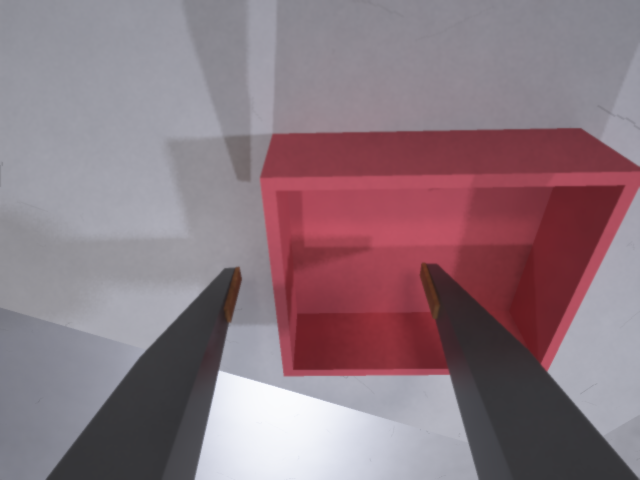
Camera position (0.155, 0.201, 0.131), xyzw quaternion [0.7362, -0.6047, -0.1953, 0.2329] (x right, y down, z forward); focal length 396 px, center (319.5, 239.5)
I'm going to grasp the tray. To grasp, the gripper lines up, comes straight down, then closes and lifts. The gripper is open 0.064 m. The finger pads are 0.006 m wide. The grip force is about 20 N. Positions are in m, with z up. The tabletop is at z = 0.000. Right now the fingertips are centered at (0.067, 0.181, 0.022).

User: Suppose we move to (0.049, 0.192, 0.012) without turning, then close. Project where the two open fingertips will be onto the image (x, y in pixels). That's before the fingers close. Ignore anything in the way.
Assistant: (213, 284) and (373, 281)

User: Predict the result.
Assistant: It's held firmly, and lifts cleanly.
